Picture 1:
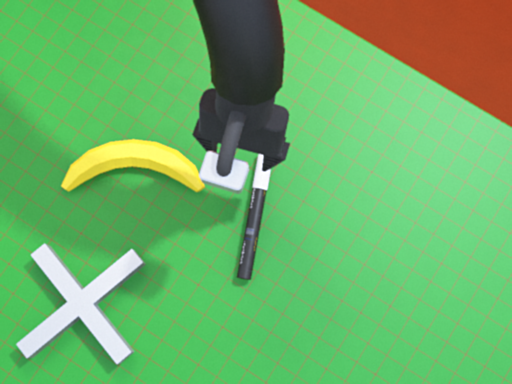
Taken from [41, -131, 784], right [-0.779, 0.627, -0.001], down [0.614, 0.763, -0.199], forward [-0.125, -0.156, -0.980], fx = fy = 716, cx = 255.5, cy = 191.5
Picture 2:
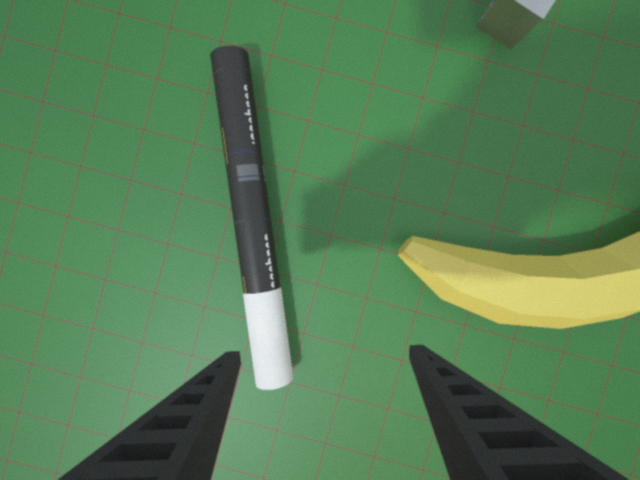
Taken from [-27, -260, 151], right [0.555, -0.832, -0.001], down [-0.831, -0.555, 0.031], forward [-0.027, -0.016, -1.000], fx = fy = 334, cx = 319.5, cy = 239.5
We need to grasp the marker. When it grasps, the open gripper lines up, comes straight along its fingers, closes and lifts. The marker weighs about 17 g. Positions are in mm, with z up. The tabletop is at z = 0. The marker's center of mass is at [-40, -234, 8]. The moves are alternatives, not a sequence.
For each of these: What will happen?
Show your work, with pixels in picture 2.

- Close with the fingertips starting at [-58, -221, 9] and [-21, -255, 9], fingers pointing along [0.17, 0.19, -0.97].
Open fingertips: [202, 238] and [316, 210]
Their height above the table: 9 mm
Way in: clear.
The fingers overlap it by 8 mm from their tips.
Width at the pads: 16 mm
Once gripped, the pads press on it about 10° from head-on.
Weight: about 17 g
Center of mass: [252, 221]
The pads can hold that.
Answer: It's held firmly, and lifts cleanly.

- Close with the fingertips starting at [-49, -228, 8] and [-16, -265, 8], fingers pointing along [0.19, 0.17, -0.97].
Open fingertips: [228, 229] and [344, 213]
Their height above the table: 8 mm
Way in: clear.
The fingers overlap it by 8 mm from their tips.
Width at the pads: 15 mm
Once gripped, the pads press on it about 5° from head-on.
Weight: about 17 g
Center of mass: [252, 221]
The pads can hold that.
Answer: It's held firmly, and lifts cleanly.

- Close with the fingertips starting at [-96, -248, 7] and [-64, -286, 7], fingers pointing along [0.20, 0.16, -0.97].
Open fingertips: [209, 344] and [322, 333]
Their height above the table: 7 mm
Way in: clear.
The fingers overlap it by 10 mm from their tips.
Width at the pads: 16 mm
Once gripped, the pads press on it head-on.
Weight: about 17 g
Center of mass: [252, 221]
The pads can hold that.
Answer: It's held firmly, and lifts cleanly.

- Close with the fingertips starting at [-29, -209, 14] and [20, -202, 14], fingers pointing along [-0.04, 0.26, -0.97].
Open fingertips: [212, 165] and [263, 52]
Their height above the table: 14 mm
Way in: clear.
The fingers overlap it by 3 mm from their tips.
They meet a corner or a slope.
That's too steep for friction to hold.
Answer: It slips out as the fingers close.

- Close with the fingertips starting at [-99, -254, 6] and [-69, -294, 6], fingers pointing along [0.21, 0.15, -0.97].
Open fingertips: [216, 356] and [330, 352]
Their height above the table: 6 mm
Way in: clear.
The fingers overlap it by 11 mm from their tips.
Width at the pads: 16 mm
Once gripped, the pads press on it about 5° from head-on.
Weight: about 17 g
Center of mass: [252, 221]
The pads can hold that.
Answer: It's held firmly, and lifts cleanly.
